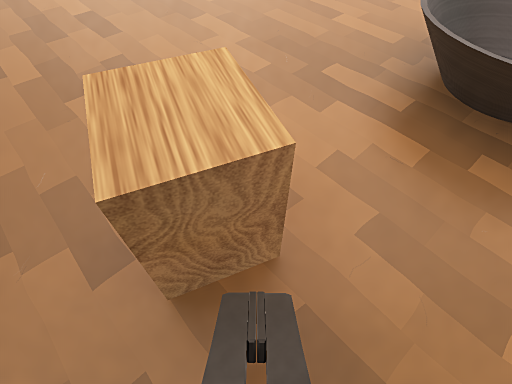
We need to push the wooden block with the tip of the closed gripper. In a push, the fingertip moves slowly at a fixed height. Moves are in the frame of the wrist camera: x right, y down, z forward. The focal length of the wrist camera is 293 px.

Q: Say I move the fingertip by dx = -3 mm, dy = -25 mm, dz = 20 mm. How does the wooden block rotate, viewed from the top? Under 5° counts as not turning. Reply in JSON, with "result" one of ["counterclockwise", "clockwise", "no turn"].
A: {"result": "counterclockwise"}

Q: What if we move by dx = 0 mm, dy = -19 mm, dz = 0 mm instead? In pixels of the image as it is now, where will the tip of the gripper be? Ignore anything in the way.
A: (256, 227)

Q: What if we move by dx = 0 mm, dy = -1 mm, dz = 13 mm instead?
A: (256, 279)

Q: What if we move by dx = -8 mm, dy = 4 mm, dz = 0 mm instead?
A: (227, 317)

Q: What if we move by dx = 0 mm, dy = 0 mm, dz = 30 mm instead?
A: (256, 270)

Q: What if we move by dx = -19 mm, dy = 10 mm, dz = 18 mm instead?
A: (197, 309)

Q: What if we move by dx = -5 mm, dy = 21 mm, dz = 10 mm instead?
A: (240, 360)
